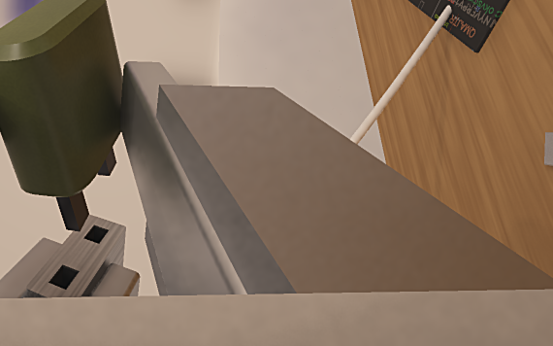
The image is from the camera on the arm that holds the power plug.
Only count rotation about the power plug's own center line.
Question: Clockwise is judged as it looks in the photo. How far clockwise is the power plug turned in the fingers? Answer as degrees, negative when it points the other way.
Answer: +25.8
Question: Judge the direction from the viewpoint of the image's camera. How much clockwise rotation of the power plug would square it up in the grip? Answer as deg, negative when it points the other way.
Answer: -25.8
